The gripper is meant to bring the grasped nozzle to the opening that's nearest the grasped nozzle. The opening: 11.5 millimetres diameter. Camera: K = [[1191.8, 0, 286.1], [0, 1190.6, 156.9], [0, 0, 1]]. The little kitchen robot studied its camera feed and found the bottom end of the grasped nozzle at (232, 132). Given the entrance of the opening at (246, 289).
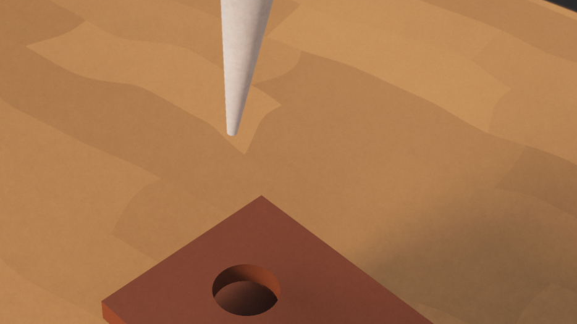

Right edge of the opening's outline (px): (280, 290)
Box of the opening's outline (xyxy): [212, 264, 279, 315]
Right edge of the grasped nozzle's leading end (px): (237, 132)
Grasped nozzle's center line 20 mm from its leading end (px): (243, 32)
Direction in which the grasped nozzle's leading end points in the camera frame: [-0.11, 0.71, 0.69]
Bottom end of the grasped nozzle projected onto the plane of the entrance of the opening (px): (230, 256)

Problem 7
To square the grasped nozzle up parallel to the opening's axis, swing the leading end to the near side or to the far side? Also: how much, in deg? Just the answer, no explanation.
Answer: Near side, 1°

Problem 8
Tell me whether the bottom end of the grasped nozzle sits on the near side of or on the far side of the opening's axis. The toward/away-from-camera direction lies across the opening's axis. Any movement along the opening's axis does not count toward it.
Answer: Far side

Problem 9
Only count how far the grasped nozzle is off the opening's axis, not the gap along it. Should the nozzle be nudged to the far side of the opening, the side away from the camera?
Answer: No
